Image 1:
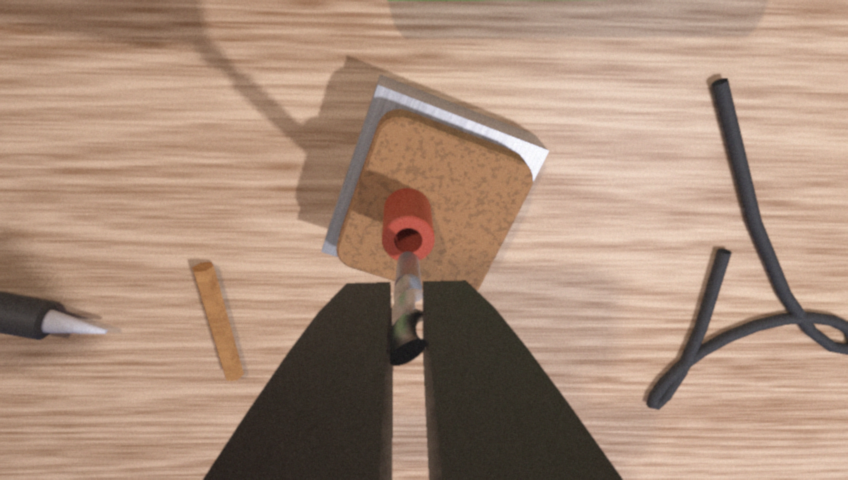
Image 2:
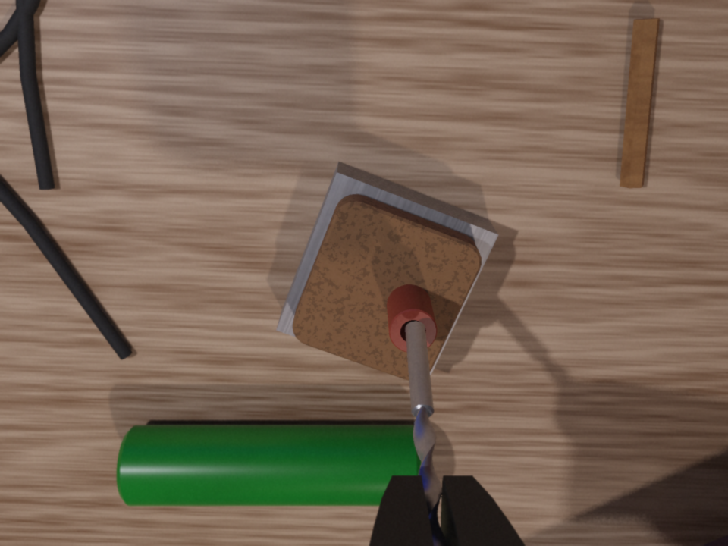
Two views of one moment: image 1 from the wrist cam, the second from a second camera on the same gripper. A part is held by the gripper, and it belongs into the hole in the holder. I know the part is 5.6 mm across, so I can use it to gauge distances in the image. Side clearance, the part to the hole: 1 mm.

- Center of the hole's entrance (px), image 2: (413, 331)
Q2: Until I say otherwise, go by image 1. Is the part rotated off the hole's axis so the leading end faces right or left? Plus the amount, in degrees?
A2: Right, 0.3 deg
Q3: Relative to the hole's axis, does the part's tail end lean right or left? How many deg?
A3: Left, 0.3 deg
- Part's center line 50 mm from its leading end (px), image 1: (408, 314)
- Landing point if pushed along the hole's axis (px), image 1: (407, 253)
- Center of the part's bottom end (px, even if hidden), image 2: (415, 326)
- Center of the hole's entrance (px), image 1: (408, 240)
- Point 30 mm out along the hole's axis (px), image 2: (421, 383)
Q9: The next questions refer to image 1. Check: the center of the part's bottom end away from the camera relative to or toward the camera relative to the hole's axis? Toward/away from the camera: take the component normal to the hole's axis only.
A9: Away
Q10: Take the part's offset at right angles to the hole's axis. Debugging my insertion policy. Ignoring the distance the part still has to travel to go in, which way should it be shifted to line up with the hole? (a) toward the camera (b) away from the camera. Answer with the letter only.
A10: a
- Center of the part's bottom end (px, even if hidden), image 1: (408, 261)
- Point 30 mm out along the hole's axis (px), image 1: (410, 305)
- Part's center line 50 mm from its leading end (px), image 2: (429, 482)
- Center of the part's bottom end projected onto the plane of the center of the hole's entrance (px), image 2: (413, 320)
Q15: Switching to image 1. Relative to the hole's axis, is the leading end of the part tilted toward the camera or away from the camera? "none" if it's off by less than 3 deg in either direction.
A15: Away
